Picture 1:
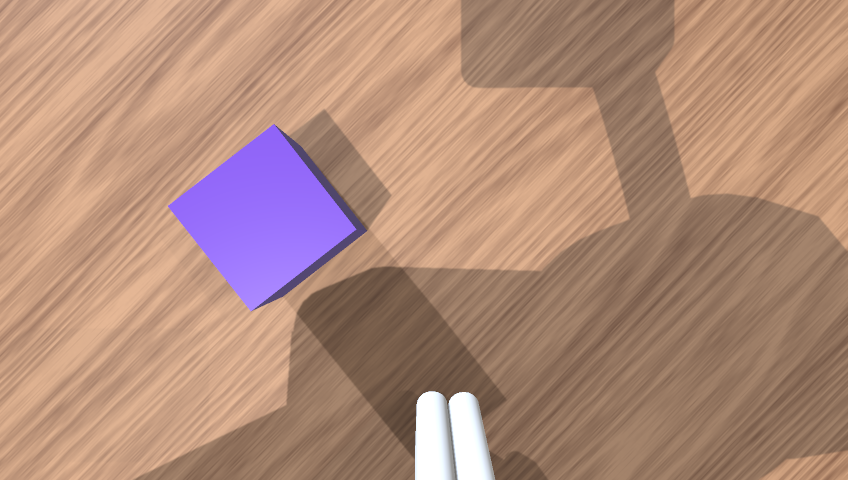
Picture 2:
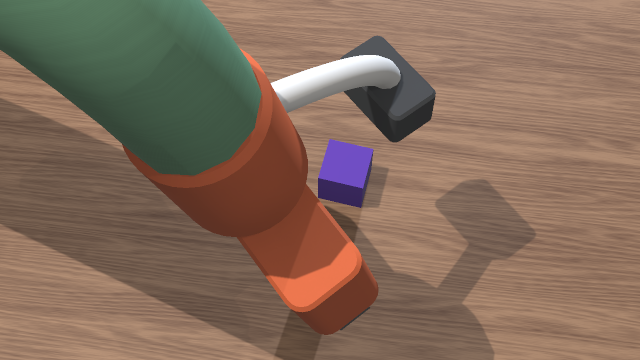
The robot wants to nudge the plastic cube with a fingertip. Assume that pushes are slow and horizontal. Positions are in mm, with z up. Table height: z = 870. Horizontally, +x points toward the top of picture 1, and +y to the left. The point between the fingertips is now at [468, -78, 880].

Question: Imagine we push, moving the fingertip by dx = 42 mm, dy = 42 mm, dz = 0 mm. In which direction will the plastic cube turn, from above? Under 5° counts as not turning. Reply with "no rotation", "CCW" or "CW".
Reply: CW
